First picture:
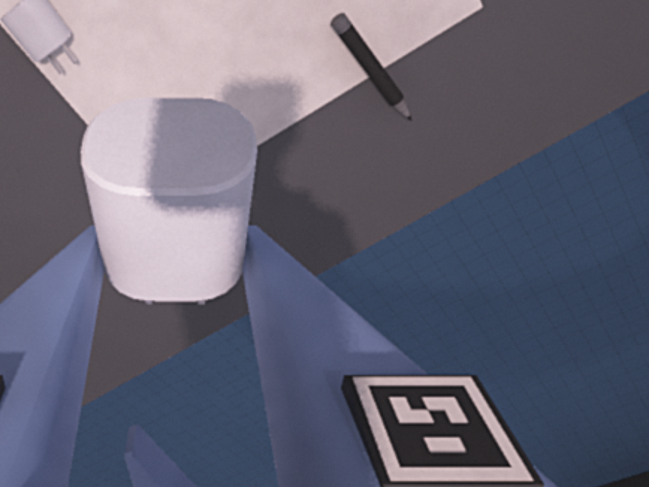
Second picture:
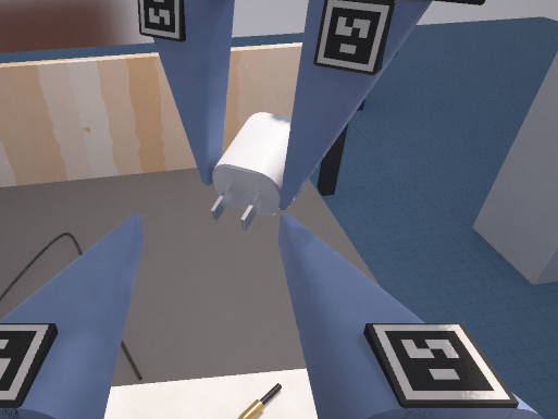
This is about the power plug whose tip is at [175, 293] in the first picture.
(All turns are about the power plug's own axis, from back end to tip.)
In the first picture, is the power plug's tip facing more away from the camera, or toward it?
away

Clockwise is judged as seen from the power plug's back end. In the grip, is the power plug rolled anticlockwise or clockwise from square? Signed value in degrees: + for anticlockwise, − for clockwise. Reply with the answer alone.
-1

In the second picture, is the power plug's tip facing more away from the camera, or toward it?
toward
